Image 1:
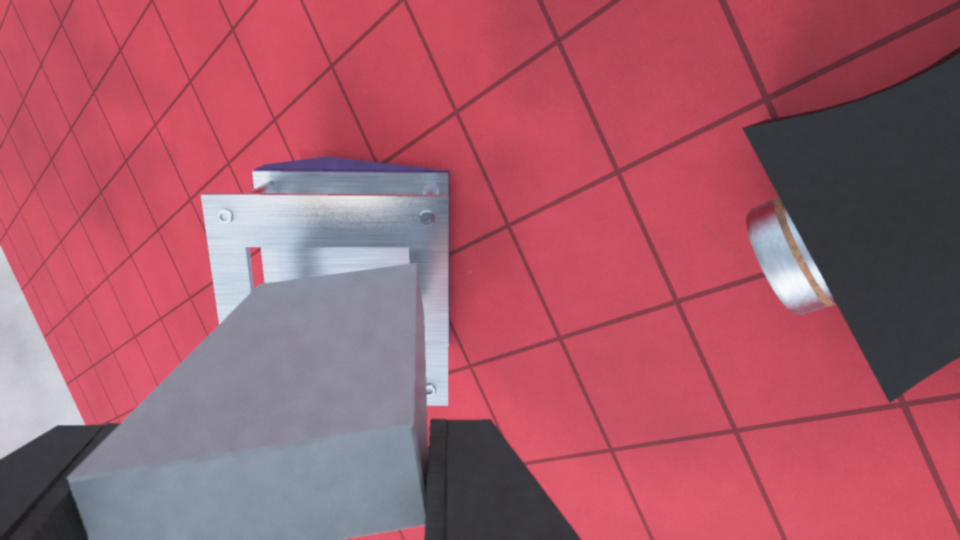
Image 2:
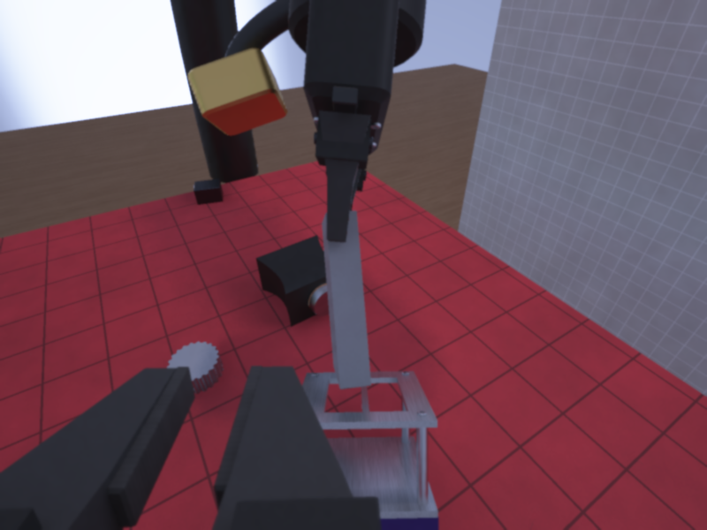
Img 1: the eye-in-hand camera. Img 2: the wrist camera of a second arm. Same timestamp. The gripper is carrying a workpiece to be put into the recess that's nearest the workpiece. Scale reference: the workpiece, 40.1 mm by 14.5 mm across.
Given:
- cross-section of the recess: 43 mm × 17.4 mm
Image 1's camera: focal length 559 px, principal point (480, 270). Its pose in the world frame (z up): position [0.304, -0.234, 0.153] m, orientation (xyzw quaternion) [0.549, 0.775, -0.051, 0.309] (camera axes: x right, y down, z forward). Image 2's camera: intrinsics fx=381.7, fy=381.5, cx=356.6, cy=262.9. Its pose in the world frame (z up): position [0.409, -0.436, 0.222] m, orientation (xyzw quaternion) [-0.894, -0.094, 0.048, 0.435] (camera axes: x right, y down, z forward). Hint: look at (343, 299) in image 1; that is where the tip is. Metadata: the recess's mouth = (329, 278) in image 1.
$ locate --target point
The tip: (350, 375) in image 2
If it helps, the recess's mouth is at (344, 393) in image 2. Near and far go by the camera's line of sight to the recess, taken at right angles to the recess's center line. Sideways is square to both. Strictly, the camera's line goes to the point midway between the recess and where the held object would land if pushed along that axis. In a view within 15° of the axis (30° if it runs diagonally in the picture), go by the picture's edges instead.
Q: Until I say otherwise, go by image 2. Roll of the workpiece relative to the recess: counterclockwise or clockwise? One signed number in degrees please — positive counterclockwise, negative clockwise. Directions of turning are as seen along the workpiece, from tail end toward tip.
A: 7.2
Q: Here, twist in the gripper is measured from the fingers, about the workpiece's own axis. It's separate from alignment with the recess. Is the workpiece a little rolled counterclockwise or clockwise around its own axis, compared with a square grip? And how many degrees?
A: counterclockwise, 7.3 degrees
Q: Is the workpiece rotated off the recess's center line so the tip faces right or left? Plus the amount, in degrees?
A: right, 3.9 degrees
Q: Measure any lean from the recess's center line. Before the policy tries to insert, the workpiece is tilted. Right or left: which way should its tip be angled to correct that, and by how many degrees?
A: Left, 3.9 degrees
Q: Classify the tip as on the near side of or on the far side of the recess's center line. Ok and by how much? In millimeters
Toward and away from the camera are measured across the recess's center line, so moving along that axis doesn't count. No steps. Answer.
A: far side, 5 mm
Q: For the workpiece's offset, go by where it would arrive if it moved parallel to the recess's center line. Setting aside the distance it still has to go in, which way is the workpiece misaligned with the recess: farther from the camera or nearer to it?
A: Farther
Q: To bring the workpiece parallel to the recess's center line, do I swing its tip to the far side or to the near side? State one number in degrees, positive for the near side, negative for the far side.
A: -3.1
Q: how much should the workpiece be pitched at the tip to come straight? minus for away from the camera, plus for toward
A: -3.1°
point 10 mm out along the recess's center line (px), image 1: (321, 291)
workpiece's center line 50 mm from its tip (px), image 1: (307, 386)
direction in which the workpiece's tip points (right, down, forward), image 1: [-0.11, -0.25, 0.96]
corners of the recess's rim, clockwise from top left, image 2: (329, 378), (360, 378), (362, 411), (323, 412)
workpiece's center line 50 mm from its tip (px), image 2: (342, 278)
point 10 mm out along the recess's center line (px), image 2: (343, 373)
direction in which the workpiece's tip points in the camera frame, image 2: [0.08, 1.00, 0.00]
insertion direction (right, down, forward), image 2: [0.01, 1.00, 0.05]
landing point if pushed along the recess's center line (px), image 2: (350, 389)
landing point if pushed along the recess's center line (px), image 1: (348, 289)
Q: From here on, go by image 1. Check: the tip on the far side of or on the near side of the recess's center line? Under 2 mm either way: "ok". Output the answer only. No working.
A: ok
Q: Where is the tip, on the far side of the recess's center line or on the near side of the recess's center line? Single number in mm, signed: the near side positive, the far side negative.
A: -1
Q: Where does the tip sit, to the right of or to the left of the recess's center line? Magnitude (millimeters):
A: right, 6 mm
